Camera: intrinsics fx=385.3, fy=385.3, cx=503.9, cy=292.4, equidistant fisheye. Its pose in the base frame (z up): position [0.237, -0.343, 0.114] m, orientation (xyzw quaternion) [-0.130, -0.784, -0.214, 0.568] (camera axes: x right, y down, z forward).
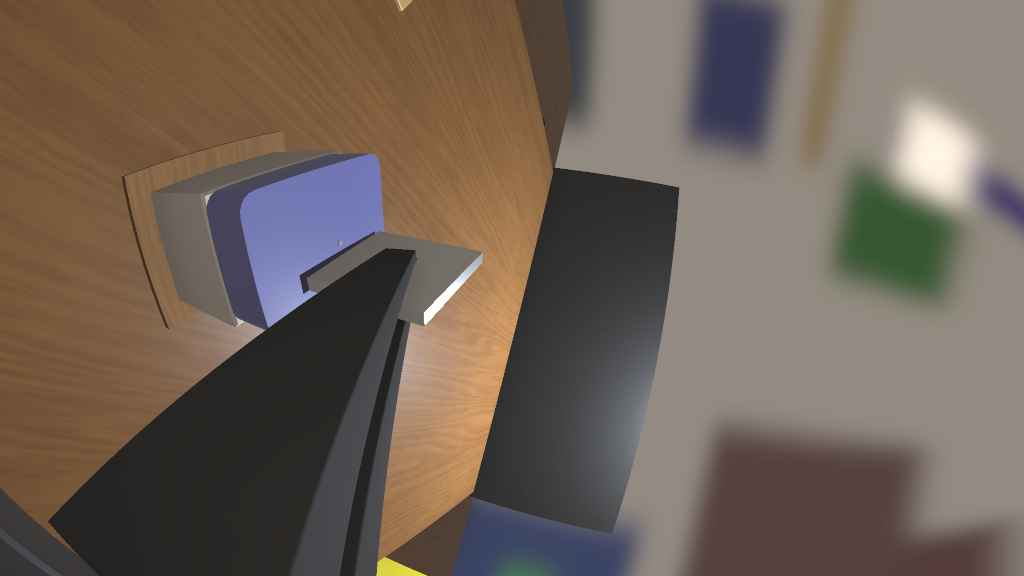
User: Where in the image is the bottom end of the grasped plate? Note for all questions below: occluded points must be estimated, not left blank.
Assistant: (346, 257)
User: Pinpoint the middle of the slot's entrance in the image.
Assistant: (342, 259)
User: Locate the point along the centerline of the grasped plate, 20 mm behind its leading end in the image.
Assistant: (392, 268)
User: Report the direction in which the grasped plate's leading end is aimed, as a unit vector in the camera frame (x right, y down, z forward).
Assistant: [-0.94, -0.22, 0.26]
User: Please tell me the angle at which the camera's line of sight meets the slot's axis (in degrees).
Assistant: 50
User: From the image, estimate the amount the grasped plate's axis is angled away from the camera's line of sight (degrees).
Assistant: 51
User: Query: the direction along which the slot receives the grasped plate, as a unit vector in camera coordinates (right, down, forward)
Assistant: [-0.95, -0.19, 0.26]
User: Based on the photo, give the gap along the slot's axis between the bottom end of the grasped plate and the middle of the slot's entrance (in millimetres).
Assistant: 2.9
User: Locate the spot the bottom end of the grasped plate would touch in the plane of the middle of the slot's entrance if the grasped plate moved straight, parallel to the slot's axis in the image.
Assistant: (340, 256)
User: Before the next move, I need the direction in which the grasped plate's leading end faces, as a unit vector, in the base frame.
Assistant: [-0.02, -0.03, -1.00]
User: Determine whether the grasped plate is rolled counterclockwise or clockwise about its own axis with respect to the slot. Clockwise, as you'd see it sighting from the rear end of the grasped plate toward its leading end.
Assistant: Counterclockwise
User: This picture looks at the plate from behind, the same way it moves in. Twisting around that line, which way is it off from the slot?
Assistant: Counterclockwise.
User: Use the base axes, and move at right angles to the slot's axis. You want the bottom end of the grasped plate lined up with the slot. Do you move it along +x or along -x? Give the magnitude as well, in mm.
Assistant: 0.6 mm -x
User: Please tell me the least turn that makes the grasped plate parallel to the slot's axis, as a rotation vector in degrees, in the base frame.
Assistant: [2, -1, 0]
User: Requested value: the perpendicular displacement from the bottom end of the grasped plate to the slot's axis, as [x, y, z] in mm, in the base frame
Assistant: [-0.6, 1.3, 0.0]
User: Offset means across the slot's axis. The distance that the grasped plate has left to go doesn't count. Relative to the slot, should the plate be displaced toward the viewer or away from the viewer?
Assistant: Away from the viewer
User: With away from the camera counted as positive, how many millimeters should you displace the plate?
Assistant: 1.1 mm
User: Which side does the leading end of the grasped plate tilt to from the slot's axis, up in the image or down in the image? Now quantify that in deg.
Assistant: 2° up
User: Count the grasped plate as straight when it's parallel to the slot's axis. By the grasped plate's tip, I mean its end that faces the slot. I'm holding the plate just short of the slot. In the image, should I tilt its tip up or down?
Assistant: Down
